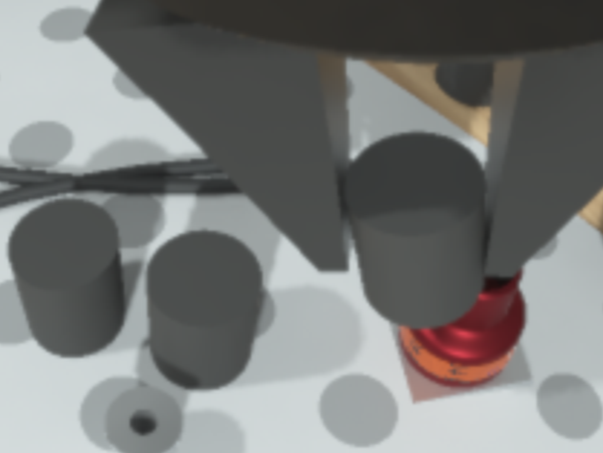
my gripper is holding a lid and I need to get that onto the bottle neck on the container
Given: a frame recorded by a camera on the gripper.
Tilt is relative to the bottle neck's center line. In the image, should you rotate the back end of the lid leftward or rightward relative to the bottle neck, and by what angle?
Rightward, 11°

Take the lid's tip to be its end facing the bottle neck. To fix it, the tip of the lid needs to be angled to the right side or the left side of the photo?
It needs to be angled to the left side.

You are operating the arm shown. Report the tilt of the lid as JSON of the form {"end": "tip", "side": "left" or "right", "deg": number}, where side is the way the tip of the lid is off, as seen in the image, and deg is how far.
{"end": "tip", "side": "right", "deg": 11}

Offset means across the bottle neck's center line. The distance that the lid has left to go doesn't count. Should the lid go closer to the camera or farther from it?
Farther

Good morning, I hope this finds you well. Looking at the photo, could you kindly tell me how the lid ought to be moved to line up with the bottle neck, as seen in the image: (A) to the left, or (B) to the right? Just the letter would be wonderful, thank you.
B
